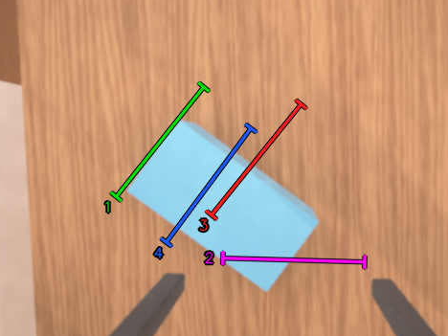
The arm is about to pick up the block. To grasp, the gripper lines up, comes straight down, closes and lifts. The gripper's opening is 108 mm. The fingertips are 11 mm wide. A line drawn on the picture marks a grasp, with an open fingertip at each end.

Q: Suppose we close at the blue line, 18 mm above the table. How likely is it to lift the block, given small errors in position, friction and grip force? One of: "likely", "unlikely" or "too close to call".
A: likely
